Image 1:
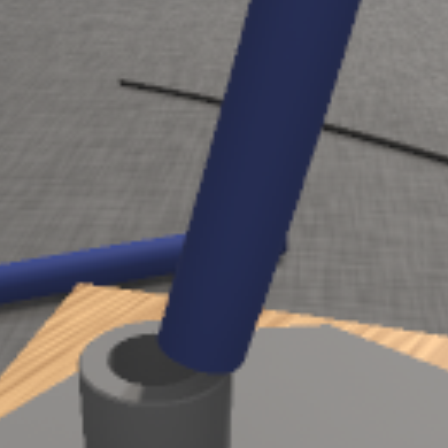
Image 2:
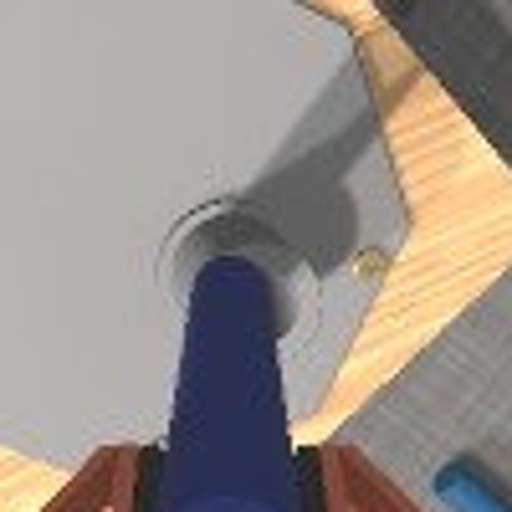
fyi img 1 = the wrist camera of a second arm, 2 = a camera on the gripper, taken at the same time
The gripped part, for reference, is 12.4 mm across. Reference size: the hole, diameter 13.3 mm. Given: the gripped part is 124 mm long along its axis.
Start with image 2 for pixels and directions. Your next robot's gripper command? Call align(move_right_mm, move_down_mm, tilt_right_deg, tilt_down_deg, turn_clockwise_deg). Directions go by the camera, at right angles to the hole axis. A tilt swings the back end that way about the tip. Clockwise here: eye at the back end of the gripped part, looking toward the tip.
align(5.3, 3.3, 13, 7, 0)
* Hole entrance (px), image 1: (155, 358)
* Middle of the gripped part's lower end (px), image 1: (201, 347)
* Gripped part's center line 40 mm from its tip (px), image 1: (286, 65)
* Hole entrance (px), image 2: (260, 307)
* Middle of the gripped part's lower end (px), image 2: (230, 293)
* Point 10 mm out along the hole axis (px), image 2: (276, 326)
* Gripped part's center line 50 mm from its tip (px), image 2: (229, 363)
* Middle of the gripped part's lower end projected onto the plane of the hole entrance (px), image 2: (227, 290)
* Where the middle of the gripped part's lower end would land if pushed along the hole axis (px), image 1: (200, 358)
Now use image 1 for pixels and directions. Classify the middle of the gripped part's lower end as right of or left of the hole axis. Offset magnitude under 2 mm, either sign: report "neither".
Right
